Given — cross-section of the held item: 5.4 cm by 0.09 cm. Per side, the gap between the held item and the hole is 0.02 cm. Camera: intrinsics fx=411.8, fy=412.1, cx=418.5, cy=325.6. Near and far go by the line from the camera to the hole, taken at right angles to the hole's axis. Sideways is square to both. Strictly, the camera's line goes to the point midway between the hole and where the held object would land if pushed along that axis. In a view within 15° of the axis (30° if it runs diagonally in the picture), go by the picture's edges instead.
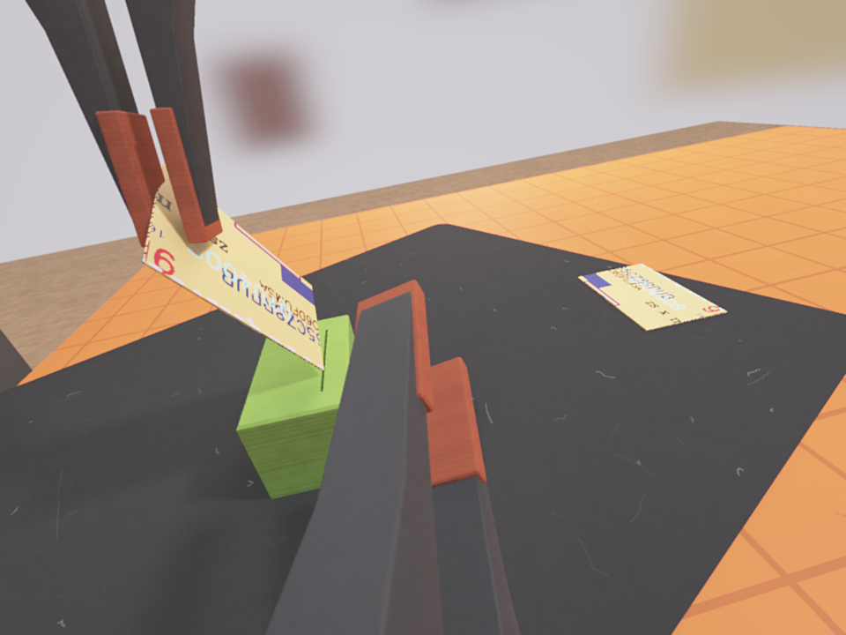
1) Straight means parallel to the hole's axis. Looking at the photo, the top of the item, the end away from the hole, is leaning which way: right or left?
left
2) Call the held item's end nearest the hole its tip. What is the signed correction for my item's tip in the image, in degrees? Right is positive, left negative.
-26.5°
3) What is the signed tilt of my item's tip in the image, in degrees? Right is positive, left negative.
26.5°
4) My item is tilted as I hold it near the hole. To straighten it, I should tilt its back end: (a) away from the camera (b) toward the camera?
a
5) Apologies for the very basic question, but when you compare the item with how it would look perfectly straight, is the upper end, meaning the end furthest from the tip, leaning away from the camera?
No
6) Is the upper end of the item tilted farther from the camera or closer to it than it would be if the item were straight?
closer
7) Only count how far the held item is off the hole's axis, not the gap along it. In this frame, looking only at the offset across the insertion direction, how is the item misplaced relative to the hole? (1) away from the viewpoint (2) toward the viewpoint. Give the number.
1
